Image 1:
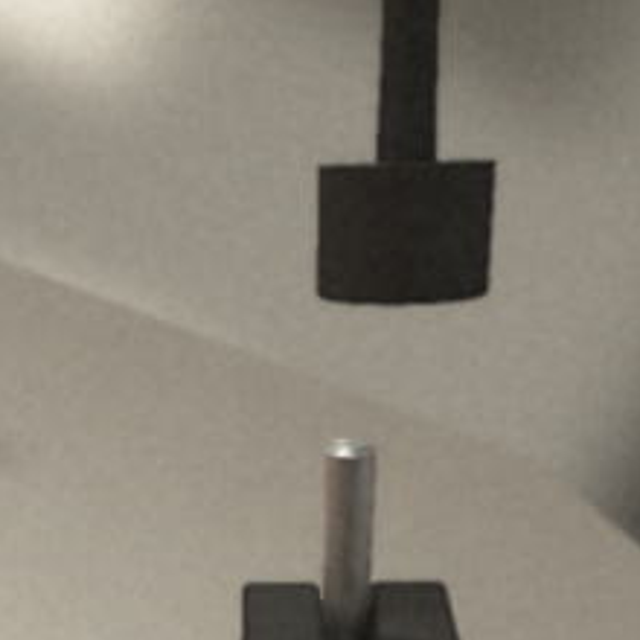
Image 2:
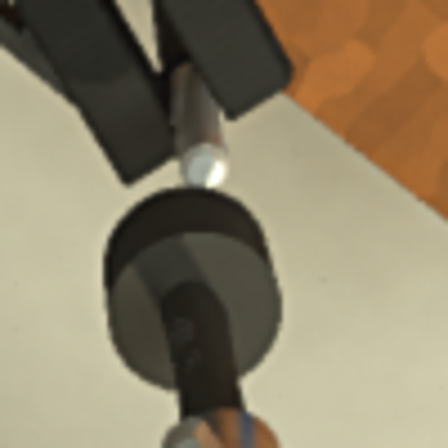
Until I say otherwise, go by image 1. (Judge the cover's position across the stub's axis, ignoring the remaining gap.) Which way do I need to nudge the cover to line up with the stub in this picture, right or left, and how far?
Left, 4.1 mm

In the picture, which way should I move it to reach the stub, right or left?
left

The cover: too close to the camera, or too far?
Too far

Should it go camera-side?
Yes.

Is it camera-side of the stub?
No.
